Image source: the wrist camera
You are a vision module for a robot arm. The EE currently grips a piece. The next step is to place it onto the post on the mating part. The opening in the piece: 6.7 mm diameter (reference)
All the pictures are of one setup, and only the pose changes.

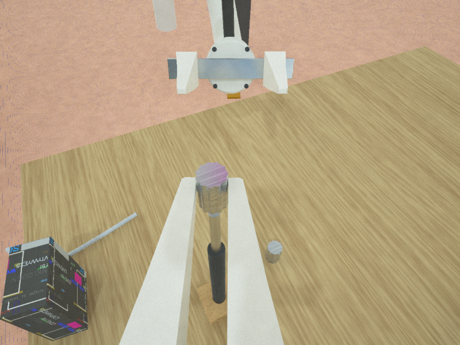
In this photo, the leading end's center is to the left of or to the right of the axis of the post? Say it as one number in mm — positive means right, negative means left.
0

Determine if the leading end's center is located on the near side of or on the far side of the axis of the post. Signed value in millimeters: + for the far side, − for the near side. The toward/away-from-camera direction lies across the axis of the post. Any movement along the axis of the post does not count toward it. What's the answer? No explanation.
0

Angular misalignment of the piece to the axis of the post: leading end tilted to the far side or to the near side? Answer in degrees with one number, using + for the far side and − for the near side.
0

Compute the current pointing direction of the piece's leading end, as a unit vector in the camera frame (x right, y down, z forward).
[-0.01, 0.63, 0.77]

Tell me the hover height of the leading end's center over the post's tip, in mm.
10

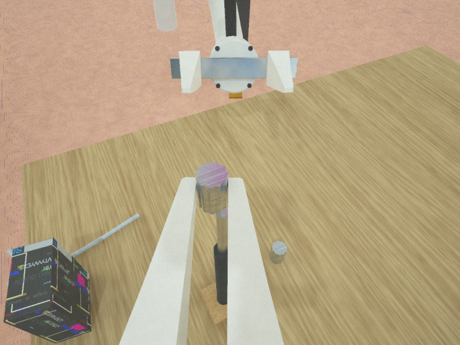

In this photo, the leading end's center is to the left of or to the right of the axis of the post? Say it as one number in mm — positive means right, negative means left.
-4

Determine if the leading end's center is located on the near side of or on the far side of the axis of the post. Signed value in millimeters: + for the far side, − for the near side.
2

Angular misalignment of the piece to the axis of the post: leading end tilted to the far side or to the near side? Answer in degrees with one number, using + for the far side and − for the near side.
0

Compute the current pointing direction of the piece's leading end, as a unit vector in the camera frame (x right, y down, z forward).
[-0.01, 0.63, 0.77]

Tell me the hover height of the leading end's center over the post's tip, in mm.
8
